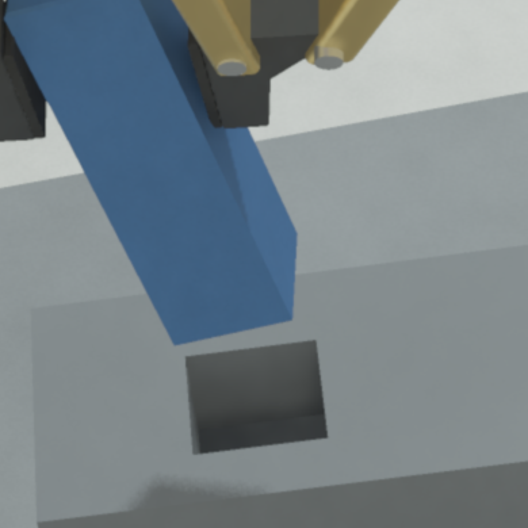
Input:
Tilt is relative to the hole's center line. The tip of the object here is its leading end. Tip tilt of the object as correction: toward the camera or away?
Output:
As correction, the tip should be tilted 4° away from the camera.

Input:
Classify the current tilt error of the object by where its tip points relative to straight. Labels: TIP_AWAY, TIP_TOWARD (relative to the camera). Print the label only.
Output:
TIP_TOWARD

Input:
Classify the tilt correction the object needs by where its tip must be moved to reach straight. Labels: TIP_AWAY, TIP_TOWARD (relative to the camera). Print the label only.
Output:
TIP_AWAY

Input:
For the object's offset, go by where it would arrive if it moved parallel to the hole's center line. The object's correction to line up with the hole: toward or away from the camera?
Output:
Away

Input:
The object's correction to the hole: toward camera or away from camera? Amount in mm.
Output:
Away from camera, 5.5 mm.

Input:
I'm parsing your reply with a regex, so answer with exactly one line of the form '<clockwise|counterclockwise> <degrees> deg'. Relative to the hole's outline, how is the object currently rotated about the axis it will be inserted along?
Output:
clockwise 7 deg

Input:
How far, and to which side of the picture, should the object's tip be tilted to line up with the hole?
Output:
13° to the left

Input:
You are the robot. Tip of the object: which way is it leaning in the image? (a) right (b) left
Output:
a

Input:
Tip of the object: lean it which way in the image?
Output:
Left
